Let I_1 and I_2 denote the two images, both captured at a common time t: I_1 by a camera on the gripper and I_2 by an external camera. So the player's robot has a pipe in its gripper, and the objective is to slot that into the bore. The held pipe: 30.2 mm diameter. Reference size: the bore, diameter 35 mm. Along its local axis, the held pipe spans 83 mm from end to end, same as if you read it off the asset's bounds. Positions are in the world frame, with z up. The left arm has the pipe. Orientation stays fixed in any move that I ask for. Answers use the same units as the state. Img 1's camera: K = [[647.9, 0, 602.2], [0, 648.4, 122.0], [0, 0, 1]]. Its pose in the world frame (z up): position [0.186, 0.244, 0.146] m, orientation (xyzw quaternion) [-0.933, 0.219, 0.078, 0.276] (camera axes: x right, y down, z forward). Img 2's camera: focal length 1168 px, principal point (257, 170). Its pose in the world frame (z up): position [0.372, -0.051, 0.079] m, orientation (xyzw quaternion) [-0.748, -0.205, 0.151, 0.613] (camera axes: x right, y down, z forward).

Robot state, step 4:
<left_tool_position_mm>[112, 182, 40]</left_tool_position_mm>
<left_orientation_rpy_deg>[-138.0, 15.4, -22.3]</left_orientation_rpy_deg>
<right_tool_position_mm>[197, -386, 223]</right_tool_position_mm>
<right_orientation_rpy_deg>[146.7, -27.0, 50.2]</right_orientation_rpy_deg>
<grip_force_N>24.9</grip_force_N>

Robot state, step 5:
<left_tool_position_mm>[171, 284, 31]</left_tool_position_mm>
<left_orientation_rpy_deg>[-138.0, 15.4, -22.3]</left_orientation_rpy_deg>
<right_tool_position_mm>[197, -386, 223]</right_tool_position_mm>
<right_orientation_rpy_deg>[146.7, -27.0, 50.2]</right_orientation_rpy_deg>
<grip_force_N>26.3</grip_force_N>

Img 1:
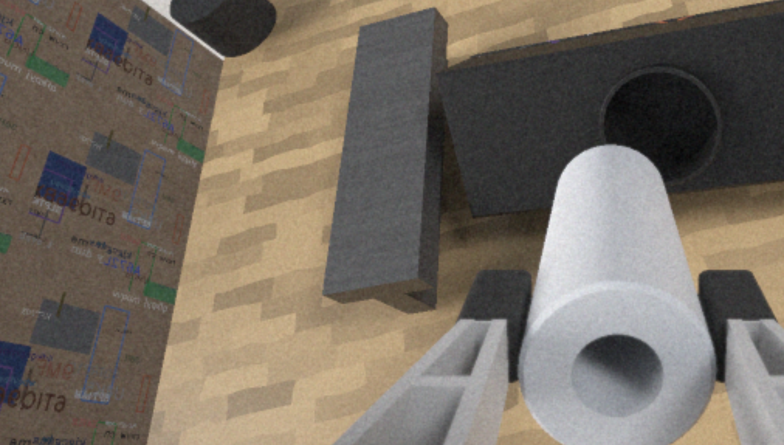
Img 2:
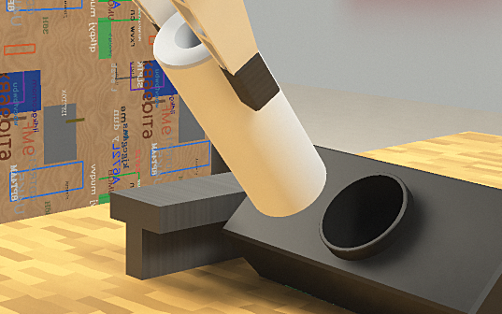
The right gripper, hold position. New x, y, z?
[197, -386, 223]
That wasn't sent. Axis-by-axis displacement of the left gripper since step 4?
[59, 102, -9]
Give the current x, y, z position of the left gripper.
[171, 284, 31]
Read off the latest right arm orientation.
[146.7, -27.0, 50.2]
